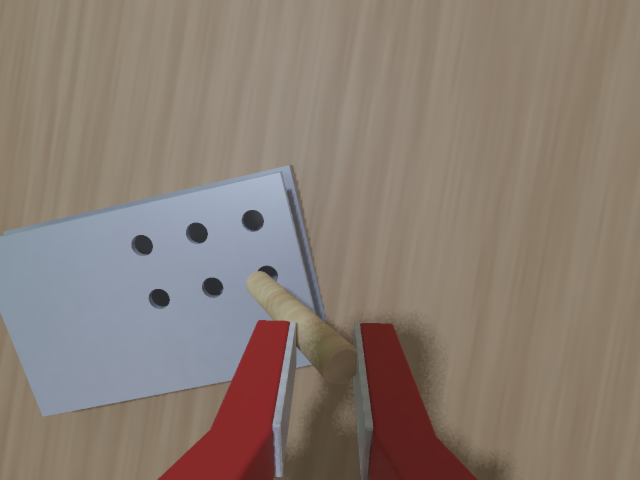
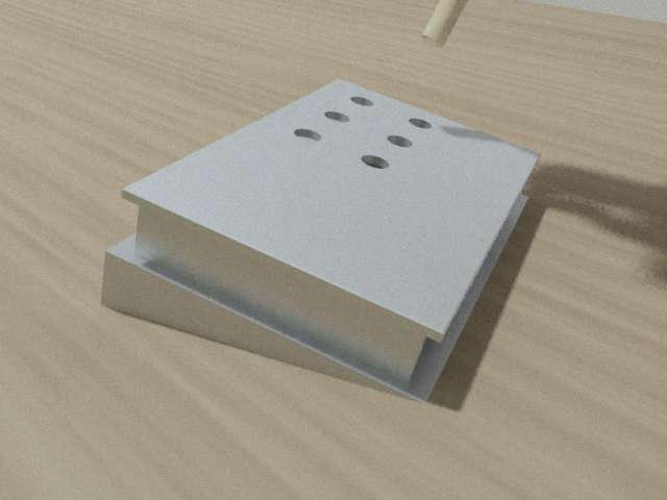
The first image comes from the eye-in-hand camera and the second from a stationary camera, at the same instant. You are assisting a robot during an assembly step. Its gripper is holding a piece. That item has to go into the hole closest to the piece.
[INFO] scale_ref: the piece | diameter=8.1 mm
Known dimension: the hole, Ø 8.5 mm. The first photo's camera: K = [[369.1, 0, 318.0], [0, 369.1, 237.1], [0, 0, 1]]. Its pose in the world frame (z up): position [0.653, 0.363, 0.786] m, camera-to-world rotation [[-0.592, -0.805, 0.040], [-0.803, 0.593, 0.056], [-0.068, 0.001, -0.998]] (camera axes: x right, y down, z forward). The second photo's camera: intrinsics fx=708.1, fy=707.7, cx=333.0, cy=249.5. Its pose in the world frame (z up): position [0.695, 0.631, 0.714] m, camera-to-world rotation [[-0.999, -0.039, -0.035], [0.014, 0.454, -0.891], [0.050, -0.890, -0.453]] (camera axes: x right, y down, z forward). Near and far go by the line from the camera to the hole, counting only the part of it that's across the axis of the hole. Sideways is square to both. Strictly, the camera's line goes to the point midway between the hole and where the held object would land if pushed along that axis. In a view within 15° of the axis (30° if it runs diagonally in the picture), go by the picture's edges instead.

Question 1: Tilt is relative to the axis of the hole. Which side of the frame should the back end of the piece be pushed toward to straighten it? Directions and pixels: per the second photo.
Left
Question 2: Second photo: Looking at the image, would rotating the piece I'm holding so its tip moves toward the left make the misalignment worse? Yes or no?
Yes
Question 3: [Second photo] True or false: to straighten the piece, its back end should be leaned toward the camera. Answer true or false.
true
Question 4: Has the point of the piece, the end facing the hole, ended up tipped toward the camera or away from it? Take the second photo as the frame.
Toward the camera
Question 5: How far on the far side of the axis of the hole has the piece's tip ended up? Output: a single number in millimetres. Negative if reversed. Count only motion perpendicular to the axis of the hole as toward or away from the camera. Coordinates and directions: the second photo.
3.7
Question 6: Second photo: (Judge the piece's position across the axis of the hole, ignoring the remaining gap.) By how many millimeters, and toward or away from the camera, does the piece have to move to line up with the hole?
3.7 mm toward the camera.
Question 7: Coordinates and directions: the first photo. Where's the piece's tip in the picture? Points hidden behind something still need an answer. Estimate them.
(257, 283)
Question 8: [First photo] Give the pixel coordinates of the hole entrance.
(267, 276)
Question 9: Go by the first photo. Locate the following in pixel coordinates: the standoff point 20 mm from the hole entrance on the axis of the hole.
(257, 293)
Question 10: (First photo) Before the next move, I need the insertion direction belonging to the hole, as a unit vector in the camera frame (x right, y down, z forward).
[0.03, -0.19, 0.98]
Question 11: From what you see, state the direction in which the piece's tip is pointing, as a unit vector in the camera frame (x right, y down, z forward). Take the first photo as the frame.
[-0.43, -0.17, 0.89]
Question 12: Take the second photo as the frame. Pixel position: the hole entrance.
(420, 123)
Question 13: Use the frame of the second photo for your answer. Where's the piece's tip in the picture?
(431, 42)
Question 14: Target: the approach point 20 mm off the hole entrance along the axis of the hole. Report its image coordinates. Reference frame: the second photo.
(438, 67)
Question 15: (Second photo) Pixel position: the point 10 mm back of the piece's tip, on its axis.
(446, 15)
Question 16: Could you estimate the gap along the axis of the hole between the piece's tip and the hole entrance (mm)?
26.1 mm
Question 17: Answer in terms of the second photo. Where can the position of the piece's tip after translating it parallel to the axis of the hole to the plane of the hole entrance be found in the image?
(409, 116)
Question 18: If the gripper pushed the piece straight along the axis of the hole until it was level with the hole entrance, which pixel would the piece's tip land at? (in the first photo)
(270, 262)
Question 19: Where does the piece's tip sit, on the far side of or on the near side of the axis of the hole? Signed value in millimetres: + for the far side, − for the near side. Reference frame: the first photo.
-5.6
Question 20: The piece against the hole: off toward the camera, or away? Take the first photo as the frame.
toward the camera
